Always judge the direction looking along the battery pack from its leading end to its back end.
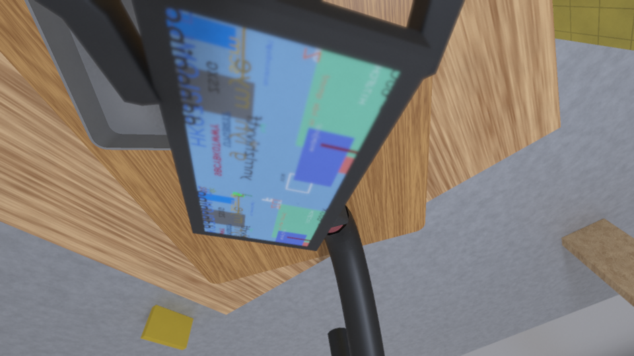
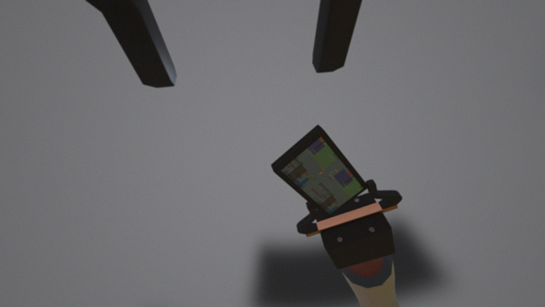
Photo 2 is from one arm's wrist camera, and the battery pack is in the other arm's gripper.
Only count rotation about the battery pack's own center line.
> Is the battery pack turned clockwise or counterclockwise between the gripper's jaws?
Counterclockwise
